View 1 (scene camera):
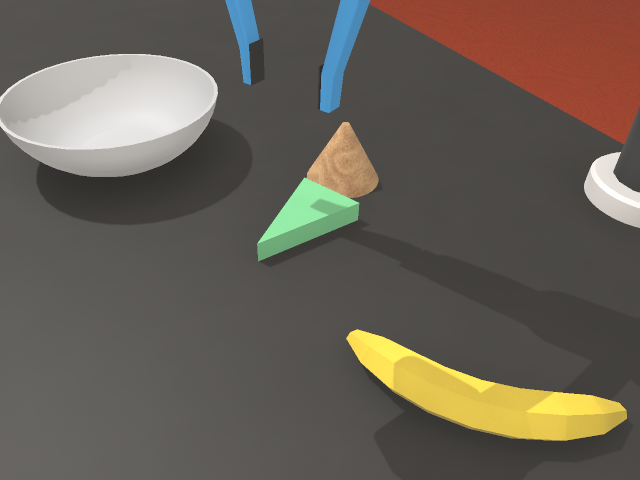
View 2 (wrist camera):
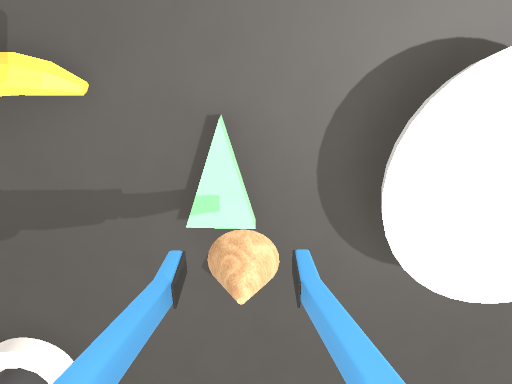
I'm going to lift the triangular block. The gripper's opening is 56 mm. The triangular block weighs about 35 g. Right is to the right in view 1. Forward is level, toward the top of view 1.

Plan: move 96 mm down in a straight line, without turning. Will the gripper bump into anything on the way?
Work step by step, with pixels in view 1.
Path of the gripper's tip: (290, 93) to (291, 207)
Height above the table: 103 mm to 7 mm
After 87 mm, a finger hits the triangular block at (316, 215).
Answer: Yes
